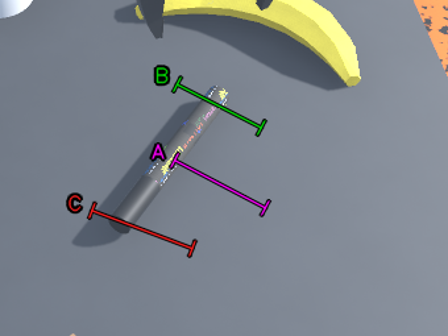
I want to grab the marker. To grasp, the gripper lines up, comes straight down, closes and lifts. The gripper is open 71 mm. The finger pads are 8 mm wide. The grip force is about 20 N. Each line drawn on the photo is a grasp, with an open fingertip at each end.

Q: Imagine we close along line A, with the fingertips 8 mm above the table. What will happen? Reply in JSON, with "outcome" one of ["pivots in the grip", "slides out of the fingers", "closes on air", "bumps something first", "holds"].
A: {"outcome": "bumps something first"}
